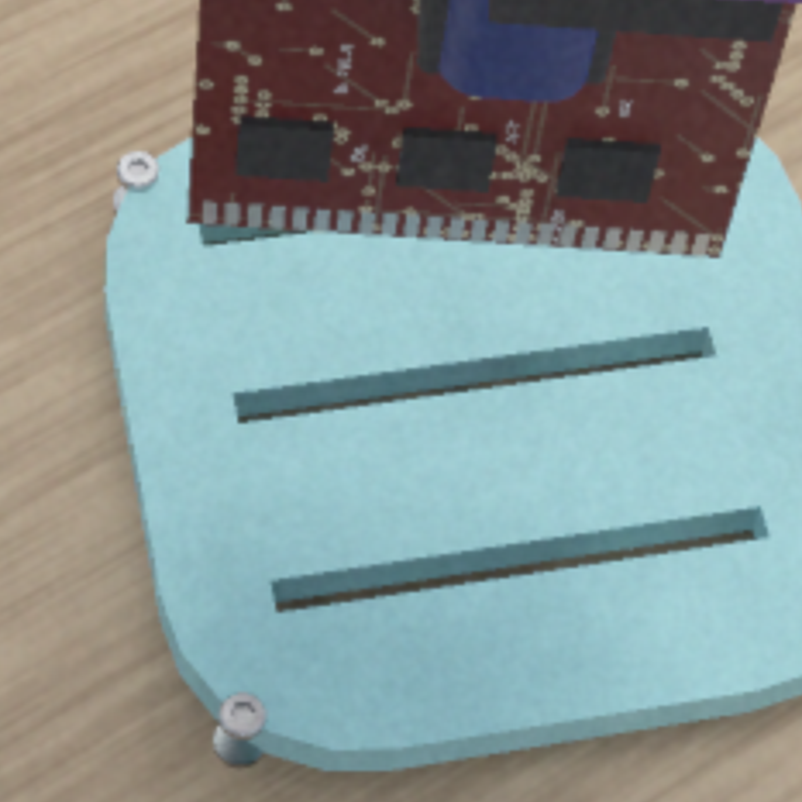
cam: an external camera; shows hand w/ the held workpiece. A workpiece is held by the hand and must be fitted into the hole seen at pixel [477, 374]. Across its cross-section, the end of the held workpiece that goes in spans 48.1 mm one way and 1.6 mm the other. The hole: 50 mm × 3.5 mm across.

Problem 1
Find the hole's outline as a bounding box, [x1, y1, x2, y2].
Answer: [232, 326, 717, 423]

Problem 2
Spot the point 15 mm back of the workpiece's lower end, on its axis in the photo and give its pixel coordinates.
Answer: (471, 142)

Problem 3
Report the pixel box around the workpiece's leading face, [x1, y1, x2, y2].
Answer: [191, 209, 714, 258]

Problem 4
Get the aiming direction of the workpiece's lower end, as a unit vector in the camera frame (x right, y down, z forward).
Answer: [-0.10, 0.56, 0.82]

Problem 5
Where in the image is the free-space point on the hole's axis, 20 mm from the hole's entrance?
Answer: (498, 272)

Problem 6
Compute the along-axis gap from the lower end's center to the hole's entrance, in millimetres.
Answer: 42.2 mm

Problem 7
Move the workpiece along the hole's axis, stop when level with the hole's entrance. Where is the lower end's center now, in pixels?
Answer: (414, 458)

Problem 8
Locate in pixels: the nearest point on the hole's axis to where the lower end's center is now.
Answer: (524, 145)

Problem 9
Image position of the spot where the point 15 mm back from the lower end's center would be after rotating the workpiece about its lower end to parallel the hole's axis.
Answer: (471, 142)

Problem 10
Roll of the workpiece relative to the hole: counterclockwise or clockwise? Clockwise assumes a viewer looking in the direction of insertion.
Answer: Clockwise

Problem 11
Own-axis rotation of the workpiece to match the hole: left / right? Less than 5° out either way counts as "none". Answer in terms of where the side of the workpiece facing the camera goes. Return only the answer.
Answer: Right

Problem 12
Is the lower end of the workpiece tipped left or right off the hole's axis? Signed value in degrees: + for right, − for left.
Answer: 0

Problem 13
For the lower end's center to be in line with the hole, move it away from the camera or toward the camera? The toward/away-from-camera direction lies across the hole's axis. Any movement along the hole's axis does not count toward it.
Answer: Away

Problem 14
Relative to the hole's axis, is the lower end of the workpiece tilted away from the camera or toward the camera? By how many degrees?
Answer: 0°

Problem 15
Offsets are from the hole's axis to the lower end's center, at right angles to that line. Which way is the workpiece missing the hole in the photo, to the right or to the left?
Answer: It's missing it to the left.
